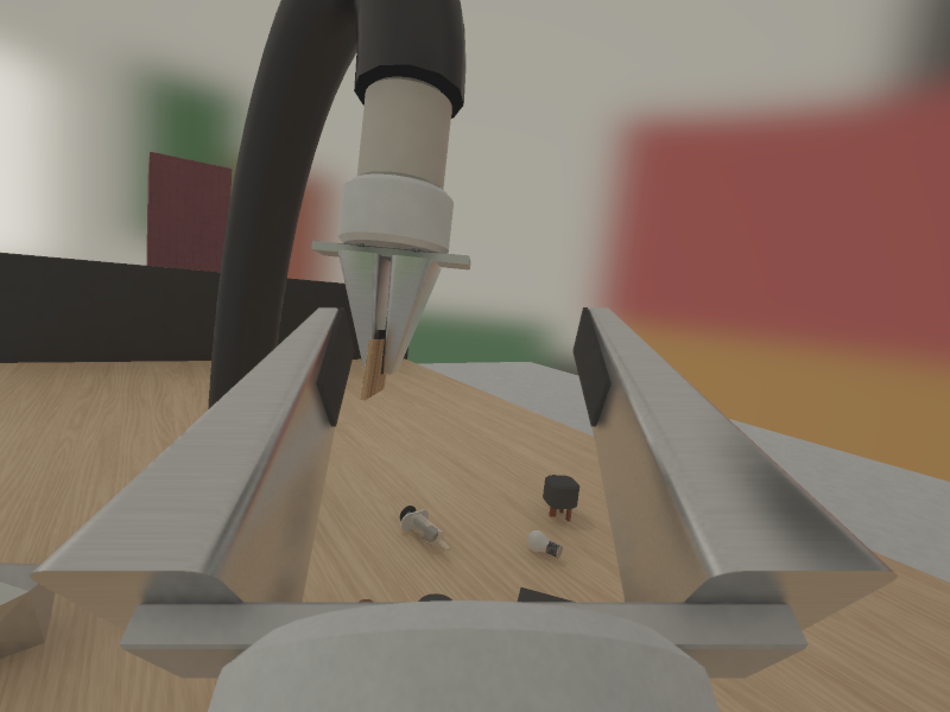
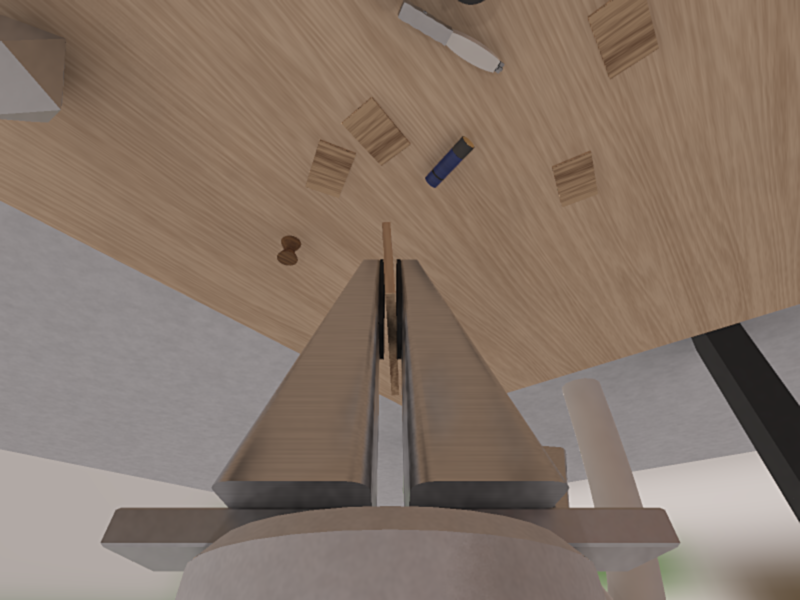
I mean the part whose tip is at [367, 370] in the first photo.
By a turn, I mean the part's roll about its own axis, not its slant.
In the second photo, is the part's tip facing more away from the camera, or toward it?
away

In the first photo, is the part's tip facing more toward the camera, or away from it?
toward
